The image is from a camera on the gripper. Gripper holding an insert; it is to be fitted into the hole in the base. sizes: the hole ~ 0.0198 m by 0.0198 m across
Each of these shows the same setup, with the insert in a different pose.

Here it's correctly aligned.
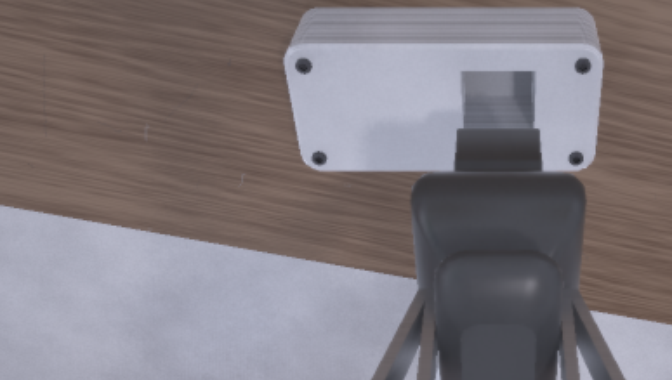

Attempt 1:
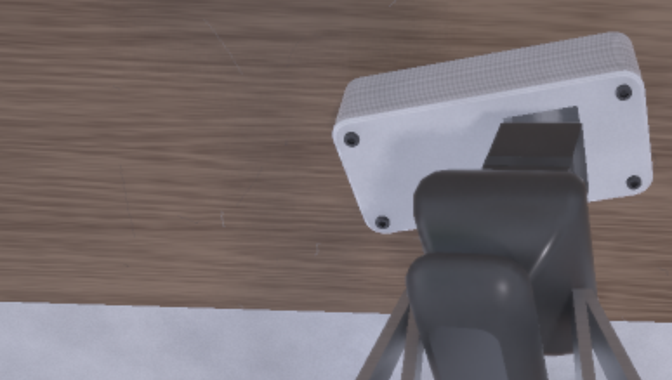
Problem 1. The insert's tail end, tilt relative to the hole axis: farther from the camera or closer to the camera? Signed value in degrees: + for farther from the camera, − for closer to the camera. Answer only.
2
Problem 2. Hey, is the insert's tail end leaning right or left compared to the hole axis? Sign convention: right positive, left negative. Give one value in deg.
-14
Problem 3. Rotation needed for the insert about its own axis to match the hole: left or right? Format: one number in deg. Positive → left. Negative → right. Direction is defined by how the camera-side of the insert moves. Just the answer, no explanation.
3
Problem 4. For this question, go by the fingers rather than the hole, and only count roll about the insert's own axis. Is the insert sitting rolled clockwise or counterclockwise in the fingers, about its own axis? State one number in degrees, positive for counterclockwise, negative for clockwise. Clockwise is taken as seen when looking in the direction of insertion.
9
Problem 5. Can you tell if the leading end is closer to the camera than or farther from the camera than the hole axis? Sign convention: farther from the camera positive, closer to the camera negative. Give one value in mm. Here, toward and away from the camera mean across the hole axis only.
-10.6
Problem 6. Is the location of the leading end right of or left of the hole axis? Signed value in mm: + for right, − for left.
-0.1
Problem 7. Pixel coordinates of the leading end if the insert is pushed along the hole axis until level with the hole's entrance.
(542, 109)
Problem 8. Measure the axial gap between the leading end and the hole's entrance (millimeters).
21.4

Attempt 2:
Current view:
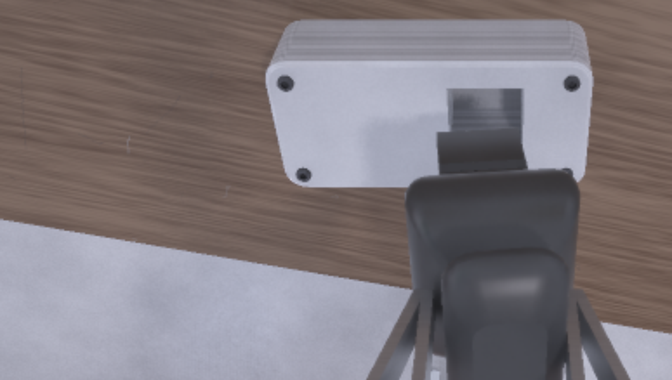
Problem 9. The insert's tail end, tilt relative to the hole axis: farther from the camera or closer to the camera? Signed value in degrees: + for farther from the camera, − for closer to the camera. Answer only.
-2
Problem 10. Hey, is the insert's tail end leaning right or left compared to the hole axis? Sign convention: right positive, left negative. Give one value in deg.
6
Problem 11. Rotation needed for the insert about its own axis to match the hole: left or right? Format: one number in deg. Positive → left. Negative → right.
0
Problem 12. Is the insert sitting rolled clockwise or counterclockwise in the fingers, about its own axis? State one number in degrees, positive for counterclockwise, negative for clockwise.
0
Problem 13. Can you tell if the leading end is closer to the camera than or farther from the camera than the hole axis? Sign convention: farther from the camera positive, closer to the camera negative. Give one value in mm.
-1.3
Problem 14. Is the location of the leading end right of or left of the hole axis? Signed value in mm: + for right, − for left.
-1.7
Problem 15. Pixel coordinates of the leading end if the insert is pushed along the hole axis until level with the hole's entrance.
(479, 116)
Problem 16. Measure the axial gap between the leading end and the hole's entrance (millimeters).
20.3

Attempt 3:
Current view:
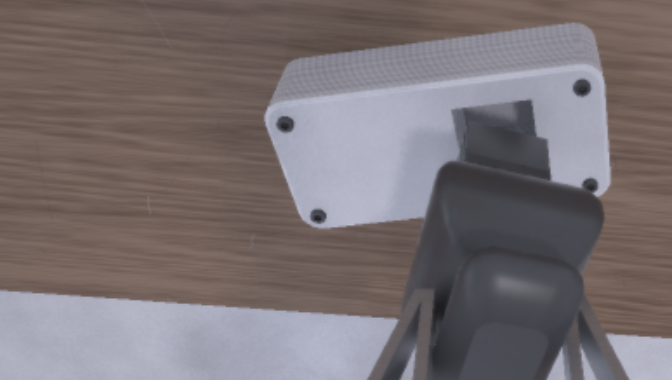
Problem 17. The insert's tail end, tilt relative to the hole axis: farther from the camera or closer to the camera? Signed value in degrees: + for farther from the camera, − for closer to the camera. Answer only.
0
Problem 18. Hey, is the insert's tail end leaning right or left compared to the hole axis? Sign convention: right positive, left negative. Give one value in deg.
0
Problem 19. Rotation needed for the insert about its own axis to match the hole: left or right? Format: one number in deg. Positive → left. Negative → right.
23
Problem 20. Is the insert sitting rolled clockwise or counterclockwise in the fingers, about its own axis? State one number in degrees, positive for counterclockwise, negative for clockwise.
-15
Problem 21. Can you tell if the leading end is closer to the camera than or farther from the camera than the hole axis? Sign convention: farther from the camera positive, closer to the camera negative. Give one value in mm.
1.7
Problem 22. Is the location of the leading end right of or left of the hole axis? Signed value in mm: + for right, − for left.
0.2
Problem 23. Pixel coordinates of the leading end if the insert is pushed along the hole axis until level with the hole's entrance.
(497, 144)
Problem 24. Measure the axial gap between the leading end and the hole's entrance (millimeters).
7.3

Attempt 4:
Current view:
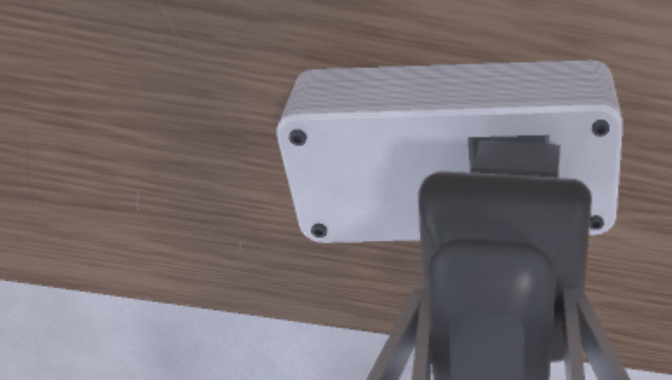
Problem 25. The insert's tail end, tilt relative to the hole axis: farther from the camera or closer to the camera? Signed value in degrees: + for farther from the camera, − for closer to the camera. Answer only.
-5
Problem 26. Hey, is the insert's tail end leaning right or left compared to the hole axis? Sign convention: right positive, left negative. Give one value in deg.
-6
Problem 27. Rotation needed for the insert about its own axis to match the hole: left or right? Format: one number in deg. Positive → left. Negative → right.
2
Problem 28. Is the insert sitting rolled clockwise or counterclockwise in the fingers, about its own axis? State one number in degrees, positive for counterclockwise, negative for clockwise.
0
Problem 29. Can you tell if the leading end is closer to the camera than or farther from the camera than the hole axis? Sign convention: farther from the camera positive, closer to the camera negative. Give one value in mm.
-0.2
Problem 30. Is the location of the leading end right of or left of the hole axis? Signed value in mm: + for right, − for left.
2.4
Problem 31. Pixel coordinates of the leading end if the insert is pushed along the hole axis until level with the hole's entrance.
(519, 169)
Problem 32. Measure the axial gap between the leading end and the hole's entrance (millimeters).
2.8

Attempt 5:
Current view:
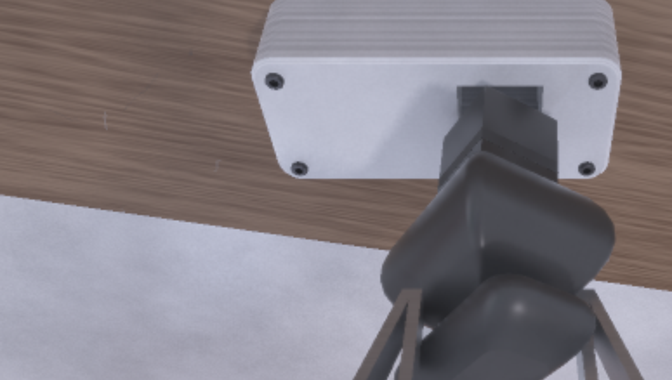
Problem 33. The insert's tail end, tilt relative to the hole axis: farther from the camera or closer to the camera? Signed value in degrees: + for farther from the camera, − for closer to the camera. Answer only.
-1
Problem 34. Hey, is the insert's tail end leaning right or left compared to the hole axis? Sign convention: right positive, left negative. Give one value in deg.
-2
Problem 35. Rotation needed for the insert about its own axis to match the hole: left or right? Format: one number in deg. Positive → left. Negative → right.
32
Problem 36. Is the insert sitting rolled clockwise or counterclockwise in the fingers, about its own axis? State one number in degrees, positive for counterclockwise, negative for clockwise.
-32
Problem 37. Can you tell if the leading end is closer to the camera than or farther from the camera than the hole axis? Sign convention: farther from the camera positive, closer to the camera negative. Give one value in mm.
0.1
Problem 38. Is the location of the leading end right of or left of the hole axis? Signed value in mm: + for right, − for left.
0.0
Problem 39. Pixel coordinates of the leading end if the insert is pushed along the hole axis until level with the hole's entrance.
(499, 117)
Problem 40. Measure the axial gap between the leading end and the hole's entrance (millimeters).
3.0

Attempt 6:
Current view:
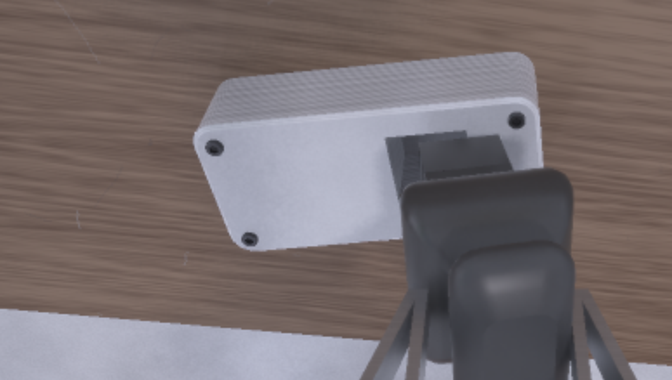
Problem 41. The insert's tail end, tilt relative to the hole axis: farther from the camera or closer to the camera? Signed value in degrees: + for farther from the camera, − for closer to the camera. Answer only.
-4
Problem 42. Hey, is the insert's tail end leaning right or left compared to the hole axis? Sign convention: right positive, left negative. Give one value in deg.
10
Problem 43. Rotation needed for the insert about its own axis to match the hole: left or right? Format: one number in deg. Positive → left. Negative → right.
5
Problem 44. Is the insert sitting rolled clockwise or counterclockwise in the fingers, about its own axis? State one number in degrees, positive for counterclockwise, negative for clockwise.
0
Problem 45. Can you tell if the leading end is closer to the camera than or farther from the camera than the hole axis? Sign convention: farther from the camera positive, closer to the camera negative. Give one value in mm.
-1.1
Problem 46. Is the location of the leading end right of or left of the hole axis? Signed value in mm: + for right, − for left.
6.9
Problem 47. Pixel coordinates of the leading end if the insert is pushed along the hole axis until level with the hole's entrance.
(459, 165)
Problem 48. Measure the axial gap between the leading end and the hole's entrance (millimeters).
2.3

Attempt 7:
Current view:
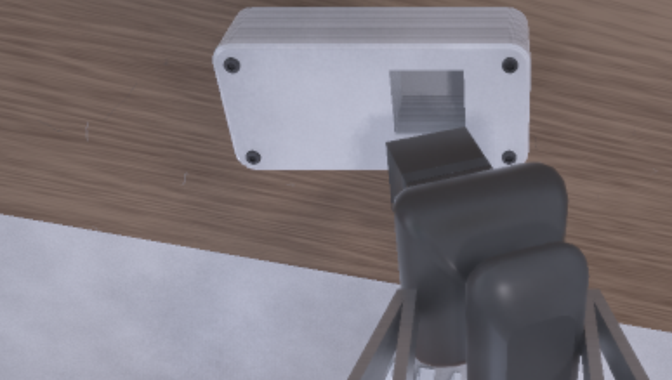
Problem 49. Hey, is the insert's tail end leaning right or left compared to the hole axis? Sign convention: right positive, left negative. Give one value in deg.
21
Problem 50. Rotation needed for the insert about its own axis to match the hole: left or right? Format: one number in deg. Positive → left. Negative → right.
1
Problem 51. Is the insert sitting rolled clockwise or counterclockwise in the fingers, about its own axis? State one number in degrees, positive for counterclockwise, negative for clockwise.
-1
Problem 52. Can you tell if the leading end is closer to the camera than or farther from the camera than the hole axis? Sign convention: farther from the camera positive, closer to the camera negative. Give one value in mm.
-1.2
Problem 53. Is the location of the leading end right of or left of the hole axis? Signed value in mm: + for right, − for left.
1.7
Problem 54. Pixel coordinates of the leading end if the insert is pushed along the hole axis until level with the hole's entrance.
(435, 100)
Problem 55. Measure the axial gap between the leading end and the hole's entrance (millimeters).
31.7
